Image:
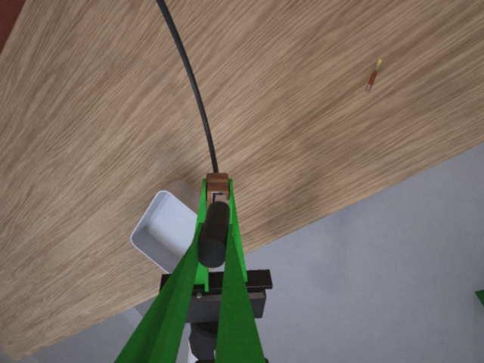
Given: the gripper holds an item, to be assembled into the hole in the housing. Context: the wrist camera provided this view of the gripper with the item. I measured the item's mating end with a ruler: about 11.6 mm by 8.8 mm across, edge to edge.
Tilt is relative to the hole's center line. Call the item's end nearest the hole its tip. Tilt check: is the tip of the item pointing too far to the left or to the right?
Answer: right

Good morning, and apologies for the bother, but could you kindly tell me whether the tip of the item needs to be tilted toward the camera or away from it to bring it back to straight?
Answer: Toward

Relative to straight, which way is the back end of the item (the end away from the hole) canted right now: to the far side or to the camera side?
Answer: Camera side

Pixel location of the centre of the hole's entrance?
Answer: [217, 200]

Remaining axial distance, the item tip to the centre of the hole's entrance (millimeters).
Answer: 3.1 mm

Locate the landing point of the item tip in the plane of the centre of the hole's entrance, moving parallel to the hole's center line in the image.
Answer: [220, 201]

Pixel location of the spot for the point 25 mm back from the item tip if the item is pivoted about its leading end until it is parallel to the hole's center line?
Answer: [222, 221]

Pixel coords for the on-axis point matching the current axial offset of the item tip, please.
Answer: [218, 202]
